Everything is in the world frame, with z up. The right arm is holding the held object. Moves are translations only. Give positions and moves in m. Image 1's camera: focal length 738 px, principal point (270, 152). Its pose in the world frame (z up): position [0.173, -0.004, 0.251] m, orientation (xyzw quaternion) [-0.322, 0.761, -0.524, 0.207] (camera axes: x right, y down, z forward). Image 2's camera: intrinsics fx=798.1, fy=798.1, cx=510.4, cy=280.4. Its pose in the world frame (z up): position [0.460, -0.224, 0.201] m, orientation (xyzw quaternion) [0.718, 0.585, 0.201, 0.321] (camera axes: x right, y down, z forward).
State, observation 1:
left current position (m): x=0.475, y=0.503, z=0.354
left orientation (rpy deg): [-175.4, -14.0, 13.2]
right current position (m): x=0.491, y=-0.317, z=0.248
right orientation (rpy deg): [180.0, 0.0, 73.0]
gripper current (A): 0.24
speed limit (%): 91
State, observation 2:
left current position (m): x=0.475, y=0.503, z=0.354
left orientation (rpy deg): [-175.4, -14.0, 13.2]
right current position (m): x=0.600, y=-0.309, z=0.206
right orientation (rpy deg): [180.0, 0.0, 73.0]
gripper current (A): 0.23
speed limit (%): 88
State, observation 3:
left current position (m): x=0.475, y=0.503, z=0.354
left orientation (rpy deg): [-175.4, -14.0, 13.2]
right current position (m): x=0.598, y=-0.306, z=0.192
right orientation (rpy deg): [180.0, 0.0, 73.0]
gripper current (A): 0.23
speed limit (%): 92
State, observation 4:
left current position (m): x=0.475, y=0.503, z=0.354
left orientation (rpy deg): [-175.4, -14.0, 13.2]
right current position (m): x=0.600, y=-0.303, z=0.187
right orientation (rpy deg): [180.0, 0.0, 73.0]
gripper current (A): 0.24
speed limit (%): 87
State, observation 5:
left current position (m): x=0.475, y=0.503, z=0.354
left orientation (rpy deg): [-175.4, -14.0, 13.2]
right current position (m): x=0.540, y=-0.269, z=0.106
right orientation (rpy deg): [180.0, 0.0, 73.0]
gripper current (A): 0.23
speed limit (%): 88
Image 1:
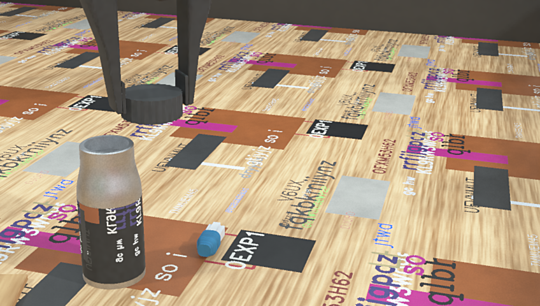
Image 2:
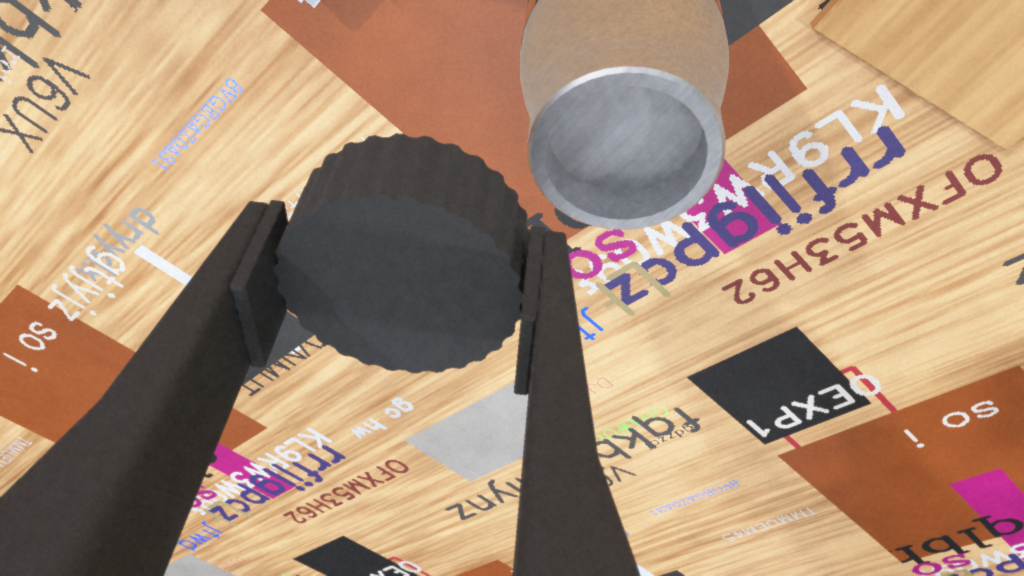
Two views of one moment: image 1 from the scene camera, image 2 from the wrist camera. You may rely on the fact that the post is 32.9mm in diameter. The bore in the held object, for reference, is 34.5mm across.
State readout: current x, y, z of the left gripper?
x=0.475, y=0.503, z=0.354
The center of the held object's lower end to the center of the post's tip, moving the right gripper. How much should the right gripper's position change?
x=-0.001, y=0.036, z=-0.010
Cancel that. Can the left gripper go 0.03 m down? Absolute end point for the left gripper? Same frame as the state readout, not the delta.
x=0.475, y=0.503, z=0.324
